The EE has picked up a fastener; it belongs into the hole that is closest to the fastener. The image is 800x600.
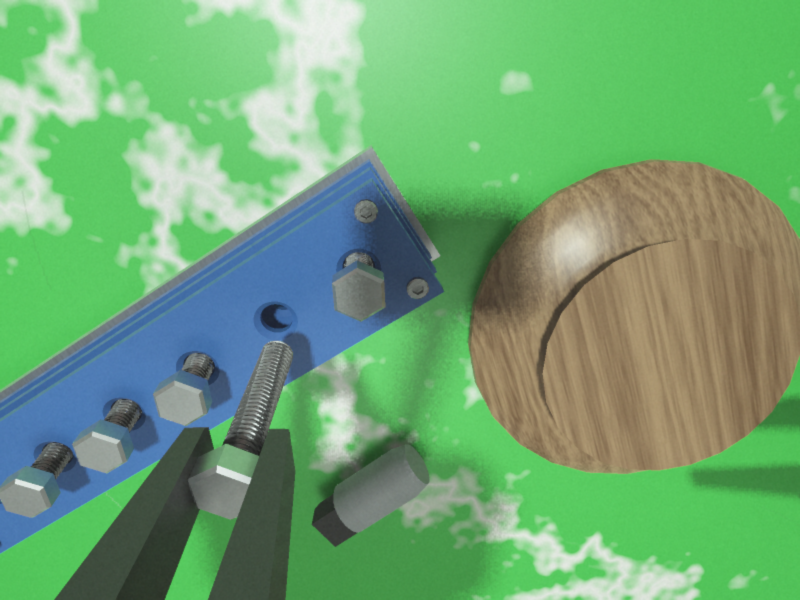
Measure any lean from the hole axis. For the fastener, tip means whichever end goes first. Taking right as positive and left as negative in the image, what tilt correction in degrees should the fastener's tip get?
-4°
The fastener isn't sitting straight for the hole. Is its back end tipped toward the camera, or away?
Away
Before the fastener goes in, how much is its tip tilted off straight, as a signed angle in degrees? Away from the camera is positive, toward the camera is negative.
-7°
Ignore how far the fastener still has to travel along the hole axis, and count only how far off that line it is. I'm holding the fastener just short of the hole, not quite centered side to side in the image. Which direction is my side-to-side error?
Rightward.
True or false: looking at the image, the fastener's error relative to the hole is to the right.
True
